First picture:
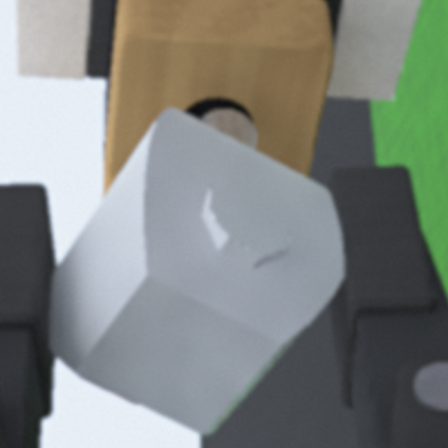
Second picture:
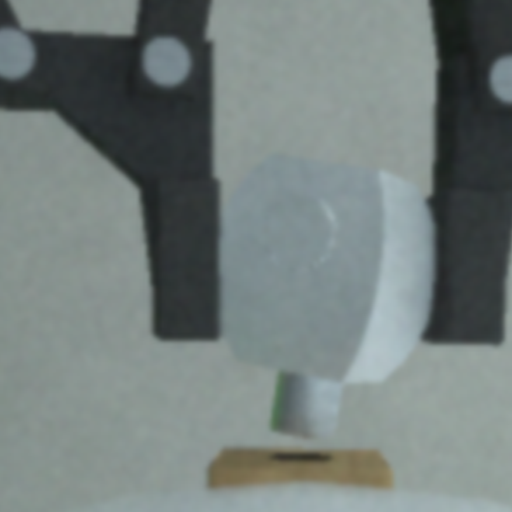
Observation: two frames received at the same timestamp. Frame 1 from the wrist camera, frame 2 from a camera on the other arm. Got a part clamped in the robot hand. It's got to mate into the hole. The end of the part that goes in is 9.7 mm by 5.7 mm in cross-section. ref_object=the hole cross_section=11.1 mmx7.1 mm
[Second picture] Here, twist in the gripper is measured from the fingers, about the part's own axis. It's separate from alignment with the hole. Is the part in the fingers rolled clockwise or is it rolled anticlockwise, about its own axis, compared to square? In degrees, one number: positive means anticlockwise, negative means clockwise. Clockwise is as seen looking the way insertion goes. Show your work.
Across its tip, its midline runs from (279, 427) to (323, 437)
Square in the fingers, that would run from (277, 429) to (325, 436)
So it's rolled about 31° clockwise
So: -31
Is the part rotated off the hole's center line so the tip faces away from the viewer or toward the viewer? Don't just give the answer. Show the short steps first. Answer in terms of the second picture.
If it were straight, the part would be seen about 86° from end-on
It's seen about 83° from end-on
Its tail end leans 86 - 83 = 3° toward the viewer, so its tip points away from the viewer
So: away
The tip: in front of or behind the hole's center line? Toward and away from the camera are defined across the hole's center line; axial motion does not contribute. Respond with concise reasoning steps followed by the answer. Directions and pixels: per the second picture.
The second picture: tip at (301, 432), hole at (300, 457)
The first picture: tip at (215, 148), hole at (212, 143)
Let g be the gap along the axis, d the offset away from the second picture's camera, and s the offset to the right in the second picture
s ≈ 0.1 mm
In the second picture it looks 2.7 mm out along the axis: 1.0 g + 0.09 d = 2.7
In the first picture it looks 0.5 mm out along the axis: 0.63 g + 0.76 d - 0.13 s = 0.5
Solving: g = 2.9 mm, d = -1.7 mm
So: in front
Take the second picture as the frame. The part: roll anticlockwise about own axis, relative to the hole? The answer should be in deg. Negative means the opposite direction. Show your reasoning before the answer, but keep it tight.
Across its tip, its midline runs from (279, 427) to (323, 437)
Matched to the hole, that would run from (277, 428) to (325, 436)
So it's rolled about 23° clockwise
So: -23
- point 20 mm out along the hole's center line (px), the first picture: (221, 292)
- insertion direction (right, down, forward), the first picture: [0.02, -0.72, 0.70]
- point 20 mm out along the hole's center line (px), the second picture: (302, 276)
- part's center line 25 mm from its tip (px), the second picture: (340, 203)
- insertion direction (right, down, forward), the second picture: [-0.02, 0.99, 0.15]
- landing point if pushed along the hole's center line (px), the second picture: (301, 458)
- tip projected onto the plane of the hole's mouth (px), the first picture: (214, 128)
